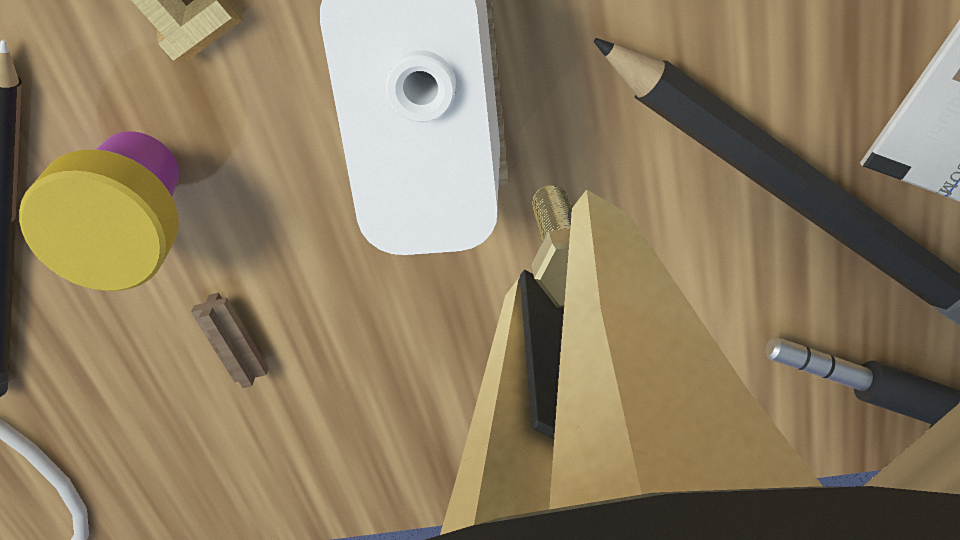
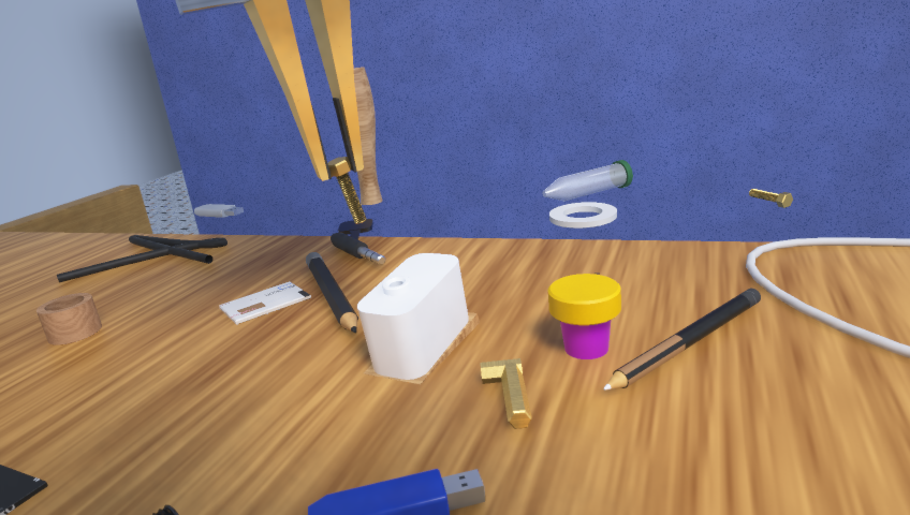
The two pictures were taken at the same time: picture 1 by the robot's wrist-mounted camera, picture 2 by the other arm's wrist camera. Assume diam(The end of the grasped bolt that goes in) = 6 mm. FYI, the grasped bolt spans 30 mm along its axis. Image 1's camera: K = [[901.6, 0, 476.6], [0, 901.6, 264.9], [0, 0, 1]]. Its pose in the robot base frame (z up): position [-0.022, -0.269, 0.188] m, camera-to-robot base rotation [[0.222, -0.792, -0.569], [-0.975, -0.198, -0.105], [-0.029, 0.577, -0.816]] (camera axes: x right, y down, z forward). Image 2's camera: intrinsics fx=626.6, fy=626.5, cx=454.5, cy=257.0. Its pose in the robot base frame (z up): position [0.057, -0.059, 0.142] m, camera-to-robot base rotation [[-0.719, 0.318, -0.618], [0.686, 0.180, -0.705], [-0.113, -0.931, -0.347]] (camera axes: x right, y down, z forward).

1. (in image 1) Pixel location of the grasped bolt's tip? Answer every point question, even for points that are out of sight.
x=550, y=201

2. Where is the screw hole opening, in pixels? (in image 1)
x=420, y=90

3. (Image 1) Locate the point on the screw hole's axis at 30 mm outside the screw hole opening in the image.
x=401, y=154

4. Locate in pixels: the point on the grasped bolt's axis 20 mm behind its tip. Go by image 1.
x=565, y=247

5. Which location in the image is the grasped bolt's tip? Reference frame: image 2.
x=360, y=220

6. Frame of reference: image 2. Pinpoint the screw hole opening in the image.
x=395, y=281

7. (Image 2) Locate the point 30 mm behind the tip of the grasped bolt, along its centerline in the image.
x=336, y=161

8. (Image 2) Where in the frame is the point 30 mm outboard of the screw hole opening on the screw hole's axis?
x=381, y=219

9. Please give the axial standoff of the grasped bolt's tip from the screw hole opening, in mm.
22.8 mm

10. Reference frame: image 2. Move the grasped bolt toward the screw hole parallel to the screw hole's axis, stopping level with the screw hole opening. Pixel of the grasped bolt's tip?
x=371, y=264

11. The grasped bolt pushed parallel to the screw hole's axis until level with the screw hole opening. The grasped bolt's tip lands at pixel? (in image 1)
x=546, y=148

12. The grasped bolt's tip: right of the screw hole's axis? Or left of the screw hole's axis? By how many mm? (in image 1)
right, 23.8 mm

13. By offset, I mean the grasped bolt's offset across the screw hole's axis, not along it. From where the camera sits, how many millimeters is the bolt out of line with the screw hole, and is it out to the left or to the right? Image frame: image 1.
23.8 mm, to the right

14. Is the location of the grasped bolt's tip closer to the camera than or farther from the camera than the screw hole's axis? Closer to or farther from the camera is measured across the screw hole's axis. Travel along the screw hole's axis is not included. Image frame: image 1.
farther

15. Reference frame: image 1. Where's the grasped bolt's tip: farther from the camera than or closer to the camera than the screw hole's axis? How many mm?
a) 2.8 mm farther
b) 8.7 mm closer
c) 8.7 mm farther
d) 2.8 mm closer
c

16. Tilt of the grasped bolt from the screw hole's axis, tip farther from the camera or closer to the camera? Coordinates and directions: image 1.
farther
